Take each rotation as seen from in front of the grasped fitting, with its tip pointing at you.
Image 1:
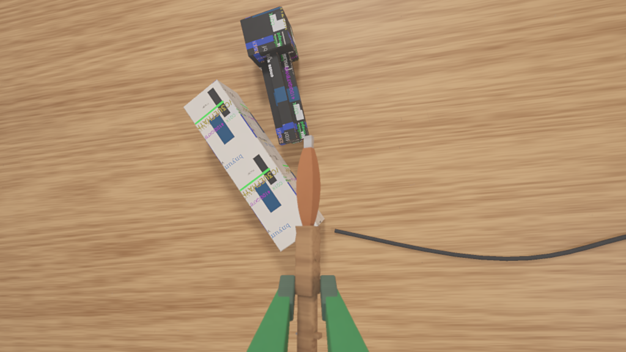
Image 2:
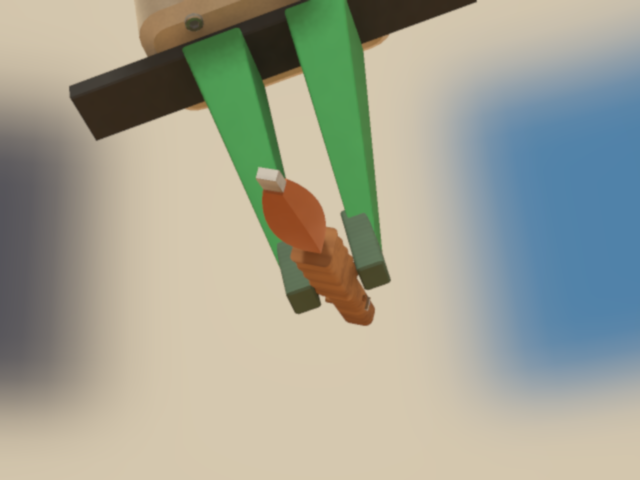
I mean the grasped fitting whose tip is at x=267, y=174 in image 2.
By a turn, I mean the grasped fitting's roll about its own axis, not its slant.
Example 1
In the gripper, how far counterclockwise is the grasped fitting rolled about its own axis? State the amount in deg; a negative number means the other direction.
-31
